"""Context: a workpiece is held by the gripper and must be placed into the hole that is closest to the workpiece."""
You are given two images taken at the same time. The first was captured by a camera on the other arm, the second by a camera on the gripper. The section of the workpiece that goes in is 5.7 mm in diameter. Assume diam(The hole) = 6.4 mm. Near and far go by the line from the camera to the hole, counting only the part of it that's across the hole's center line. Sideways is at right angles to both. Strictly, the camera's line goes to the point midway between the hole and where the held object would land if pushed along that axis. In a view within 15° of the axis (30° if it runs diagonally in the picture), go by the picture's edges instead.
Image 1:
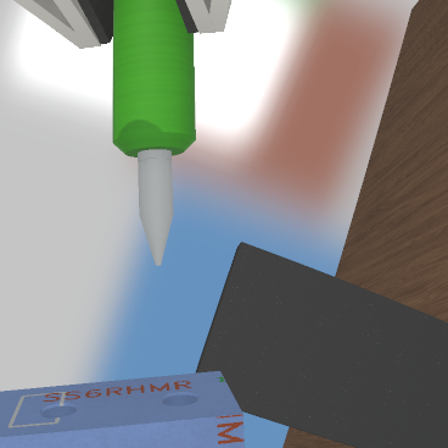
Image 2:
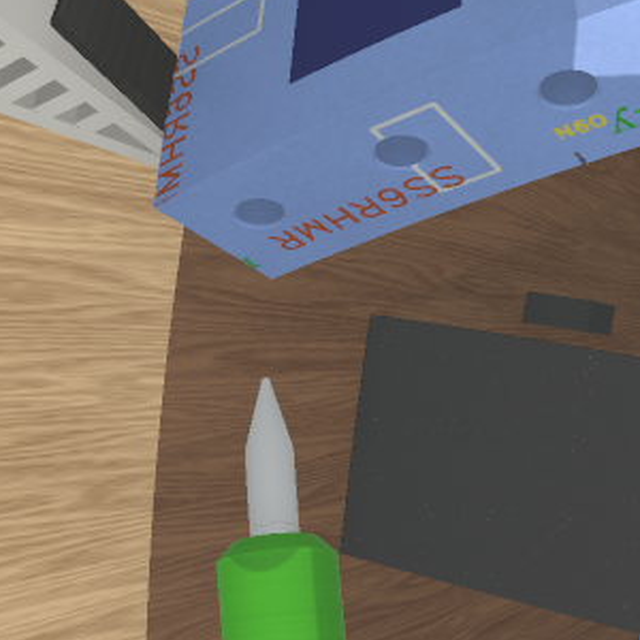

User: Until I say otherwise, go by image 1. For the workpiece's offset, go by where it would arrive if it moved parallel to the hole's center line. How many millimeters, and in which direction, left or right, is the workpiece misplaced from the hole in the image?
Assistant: 2.2 mm, left
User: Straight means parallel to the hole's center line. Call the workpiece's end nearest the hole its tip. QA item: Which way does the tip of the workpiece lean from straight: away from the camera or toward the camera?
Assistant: The tip leans 7° toward the camera.
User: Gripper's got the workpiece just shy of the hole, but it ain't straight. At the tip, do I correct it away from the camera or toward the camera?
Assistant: Away
